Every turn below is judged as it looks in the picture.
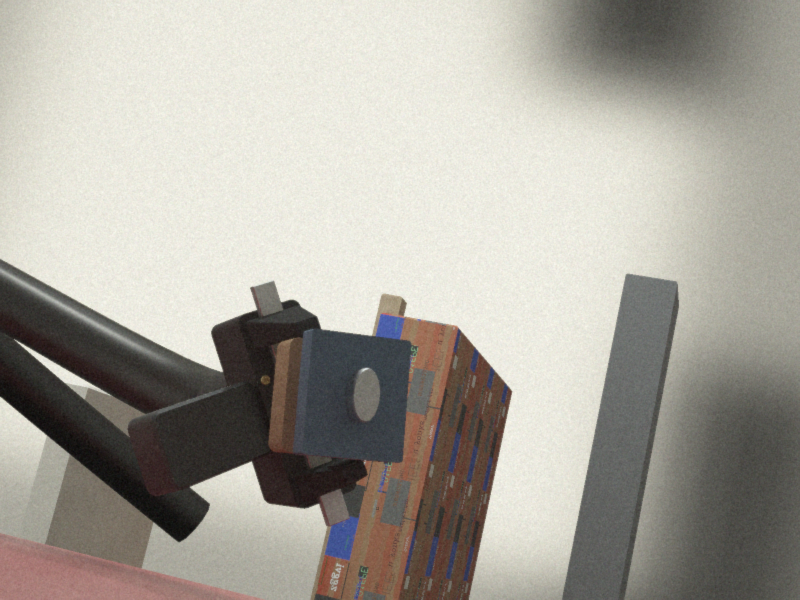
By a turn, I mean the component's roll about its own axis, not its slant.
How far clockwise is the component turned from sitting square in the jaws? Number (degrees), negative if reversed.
24

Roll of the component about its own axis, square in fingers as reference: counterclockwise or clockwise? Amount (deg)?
Clockwise, 24°
